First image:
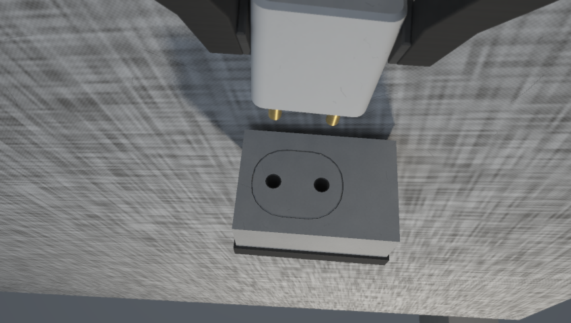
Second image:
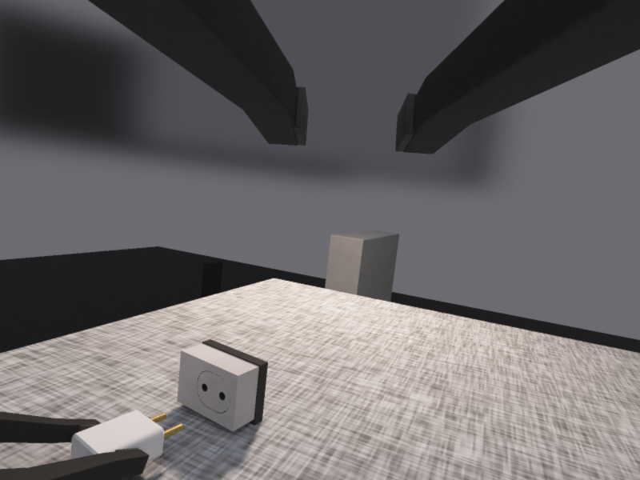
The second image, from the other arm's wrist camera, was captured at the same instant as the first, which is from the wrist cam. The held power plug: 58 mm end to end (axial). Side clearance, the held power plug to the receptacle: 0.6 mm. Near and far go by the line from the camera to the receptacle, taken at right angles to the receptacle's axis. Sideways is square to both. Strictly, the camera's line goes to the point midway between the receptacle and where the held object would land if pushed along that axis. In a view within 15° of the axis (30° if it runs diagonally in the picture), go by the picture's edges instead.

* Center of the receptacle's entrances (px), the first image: (297, 183)
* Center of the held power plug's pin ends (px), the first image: (303, 118)
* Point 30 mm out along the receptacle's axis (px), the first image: (301, 147)
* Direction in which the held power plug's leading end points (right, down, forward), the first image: [-0.07, 0.43, 0.90]
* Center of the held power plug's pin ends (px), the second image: (173, 421)
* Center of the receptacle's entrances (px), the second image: (213, 391)
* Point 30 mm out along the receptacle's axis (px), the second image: (180, 406)
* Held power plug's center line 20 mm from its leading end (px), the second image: (146, 433)
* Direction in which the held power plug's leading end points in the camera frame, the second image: [0.57, -0.02, 0.82]
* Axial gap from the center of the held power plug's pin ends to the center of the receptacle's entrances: 35.6 mm
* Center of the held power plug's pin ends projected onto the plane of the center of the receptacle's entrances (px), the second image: (212, 402)
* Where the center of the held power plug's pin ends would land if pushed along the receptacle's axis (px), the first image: (298, 164)

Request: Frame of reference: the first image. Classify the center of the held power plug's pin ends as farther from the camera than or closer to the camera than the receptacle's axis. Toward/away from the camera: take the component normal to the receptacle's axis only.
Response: Farther

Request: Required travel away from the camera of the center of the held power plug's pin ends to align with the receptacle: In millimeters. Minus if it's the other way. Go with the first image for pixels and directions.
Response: -8.1

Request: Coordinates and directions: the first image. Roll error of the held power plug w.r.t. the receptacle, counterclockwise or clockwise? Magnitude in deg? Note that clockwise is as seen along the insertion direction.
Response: 0 deg

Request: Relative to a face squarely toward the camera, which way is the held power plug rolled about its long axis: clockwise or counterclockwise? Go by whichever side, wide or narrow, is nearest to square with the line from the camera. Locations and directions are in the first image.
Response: Counterclockwise

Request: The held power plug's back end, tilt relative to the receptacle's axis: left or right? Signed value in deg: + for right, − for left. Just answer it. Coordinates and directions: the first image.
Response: 3

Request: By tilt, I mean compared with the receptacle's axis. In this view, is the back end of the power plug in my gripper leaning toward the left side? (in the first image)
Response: No

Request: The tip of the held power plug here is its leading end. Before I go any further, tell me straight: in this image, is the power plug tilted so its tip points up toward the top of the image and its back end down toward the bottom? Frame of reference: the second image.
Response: No

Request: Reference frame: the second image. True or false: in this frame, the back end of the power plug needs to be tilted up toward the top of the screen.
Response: False

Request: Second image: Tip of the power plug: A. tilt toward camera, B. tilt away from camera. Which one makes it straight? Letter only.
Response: B

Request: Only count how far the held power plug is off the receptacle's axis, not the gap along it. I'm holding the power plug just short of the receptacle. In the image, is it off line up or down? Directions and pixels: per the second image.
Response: down
